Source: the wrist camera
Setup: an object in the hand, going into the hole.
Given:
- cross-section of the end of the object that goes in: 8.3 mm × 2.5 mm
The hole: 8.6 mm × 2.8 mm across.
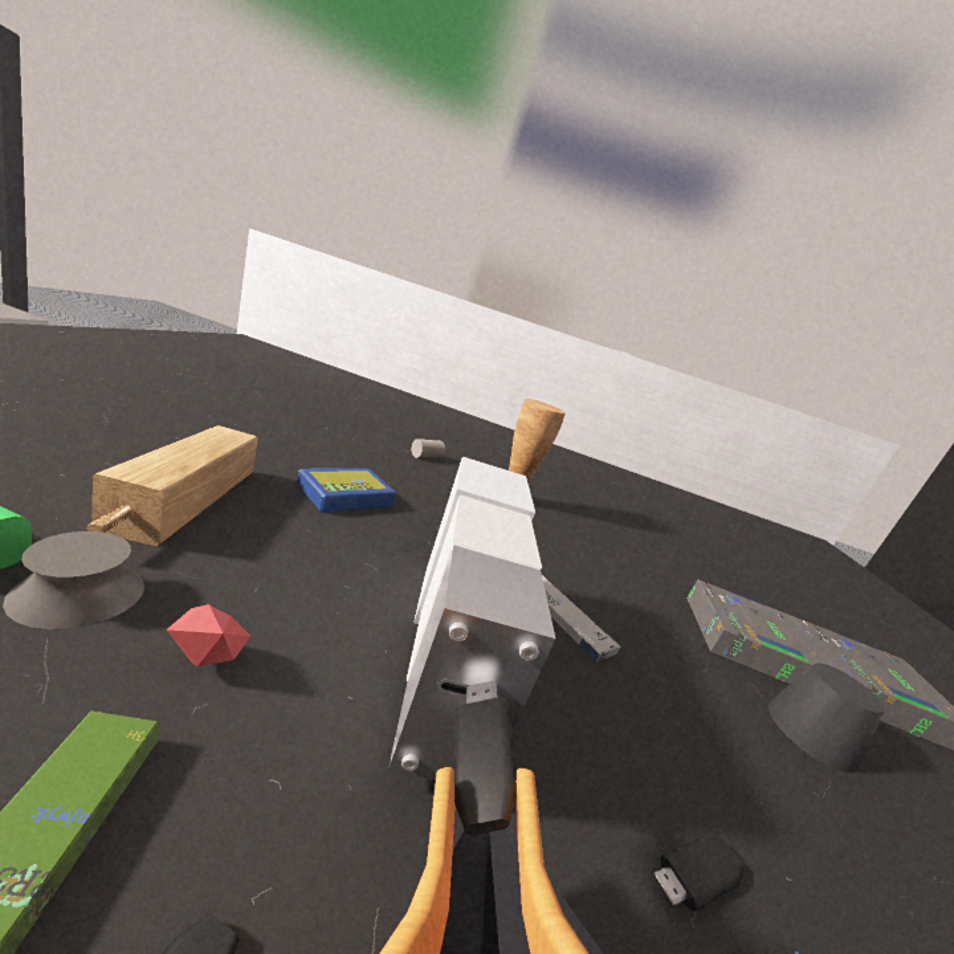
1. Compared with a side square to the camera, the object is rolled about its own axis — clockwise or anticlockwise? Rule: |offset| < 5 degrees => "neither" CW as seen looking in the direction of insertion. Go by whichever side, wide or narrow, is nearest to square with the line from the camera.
Anticlockwise

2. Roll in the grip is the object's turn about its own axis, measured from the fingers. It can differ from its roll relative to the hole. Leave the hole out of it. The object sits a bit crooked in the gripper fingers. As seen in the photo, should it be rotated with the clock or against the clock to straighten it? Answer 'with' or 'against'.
with

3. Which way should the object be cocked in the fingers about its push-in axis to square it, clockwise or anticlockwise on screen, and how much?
clockwise, 14°

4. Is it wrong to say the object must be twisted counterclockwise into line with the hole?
Yes

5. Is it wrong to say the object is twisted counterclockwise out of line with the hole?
No

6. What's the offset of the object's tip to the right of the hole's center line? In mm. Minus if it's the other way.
6.9

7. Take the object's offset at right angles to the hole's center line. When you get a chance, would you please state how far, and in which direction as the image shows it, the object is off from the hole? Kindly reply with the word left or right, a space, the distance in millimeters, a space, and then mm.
right 6.9 mm

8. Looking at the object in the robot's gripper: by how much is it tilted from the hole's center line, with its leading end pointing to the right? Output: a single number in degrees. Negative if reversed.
-2

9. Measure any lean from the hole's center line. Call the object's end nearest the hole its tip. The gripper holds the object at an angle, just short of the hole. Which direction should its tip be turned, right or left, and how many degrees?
Right, 2 degrees
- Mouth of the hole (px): [456, 688]
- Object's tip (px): [481, 686]
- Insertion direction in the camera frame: [0.02, -0.33, 0.94]
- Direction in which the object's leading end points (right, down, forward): [-0.02, -0.35, 0.94]
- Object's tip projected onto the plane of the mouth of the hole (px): [481, 685]
